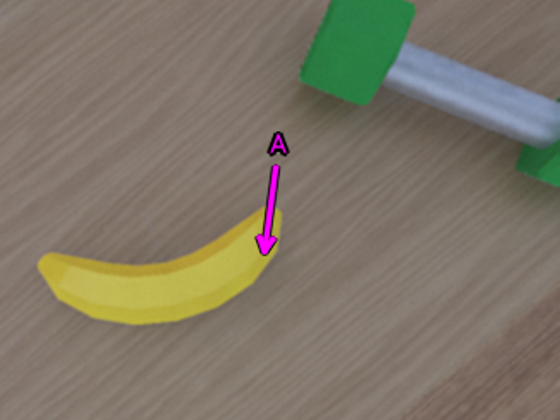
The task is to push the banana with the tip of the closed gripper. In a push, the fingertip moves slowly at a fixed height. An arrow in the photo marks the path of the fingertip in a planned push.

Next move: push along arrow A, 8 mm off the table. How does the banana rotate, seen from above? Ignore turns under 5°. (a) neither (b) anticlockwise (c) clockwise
c
